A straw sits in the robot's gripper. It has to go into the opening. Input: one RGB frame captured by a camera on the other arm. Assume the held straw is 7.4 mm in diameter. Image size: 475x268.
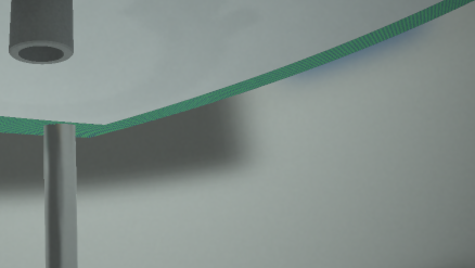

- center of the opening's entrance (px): (41, 54)
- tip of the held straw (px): (59, 125)
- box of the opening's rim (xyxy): [18, 46, 63, 61]
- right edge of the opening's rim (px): (64, 54)
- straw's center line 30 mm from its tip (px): (61, 253)
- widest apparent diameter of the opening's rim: 46 px
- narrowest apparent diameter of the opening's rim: 16 px
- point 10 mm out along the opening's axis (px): (40, 93)
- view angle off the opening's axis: 70°
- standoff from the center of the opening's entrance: 18.1 mm
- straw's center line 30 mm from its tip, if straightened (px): (59, 254)
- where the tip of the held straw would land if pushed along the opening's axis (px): (59, 53)

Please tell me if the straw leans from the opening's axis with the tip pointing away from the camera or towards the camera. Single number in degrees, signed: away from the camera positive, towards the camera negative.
-3

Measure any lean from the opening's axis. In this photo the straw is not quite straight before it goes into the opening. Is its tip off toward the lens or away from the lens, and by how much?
Toward the lens, 3°
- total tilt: 3°
